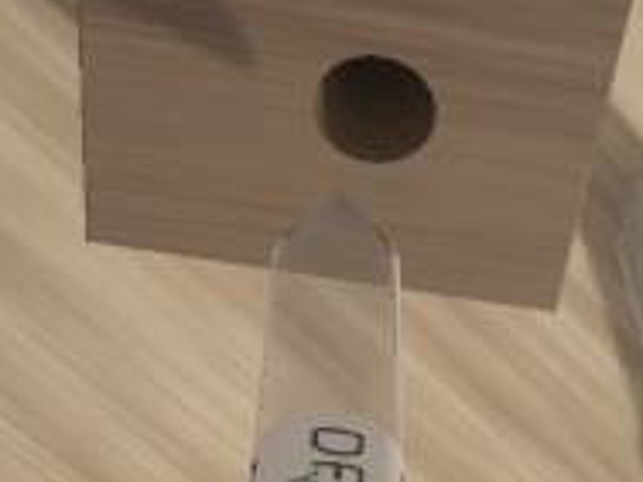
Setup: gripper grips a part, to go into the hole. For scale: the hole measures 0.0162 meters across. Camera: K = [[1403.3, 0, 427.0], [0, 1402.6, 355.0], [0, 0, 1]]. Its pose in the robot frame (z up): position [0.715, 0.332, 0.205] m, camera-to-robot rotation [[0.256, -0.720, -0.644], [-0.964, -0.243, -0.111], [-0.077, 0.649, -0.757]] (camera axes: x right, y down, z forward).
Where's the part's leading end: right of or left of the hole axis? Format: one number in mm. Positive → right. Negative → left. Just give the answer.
-2.2

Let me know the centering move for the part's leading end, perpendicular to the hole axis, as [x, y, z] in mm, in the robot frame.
[6.8, -1.8, 0.0]

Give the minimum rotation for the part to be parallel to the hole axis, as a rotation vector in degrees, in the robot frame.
[-6, -2, 0]

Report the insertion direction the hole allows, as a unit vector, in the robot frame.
[0.00, 0.00, -1.00]

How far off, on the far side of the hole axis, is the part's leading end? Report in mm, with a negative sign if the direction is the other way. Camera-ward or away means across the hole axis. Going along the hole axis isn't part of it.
6.7

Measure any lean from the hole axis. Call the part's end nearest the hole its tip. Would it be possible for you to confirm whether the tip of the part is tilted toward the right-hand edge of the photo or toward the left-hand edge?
It is tilted toward the left-hand edge.

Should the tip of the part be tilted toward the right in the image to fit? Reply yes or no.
yes

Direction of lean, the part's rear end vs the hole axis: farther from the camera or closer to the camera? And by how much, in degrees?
closer, 1 deg

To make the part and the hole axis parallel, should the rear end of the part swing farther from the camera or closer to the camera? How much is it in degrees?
farther, 1 deg

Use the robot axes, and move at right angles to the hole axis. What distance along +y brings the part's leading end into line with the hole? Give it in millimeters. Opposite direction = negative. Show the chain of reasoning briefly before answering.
Move right ≈ 2.2 mm, along [0.05, -1.00, 0.00]
Move farther from the camera ≈ -6.7 mm, along [-1.00, -0.05, 0.00]
y: 2.2 × -1.0 + -6.7 × -0.05 = -1.9 mm
Answer: -1.9
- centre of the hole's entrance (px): (374, 110)
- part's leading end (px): (338, 202)
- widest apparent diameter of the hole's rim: 124 px
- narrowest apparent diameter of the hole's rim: 106 px
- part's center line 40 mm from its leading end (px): (329, 417)
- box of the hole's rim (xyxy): [313, 55, 436, 163]
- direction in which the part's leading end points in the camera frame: [-0.02, -0.65, 0.76]
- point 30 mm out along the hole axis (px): (347, 246)
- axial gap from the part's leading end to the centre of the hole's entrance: 12.6 mm
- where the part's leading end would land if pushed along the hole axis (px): (349, 149)
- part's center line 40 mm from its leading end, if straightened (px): (290, 417)
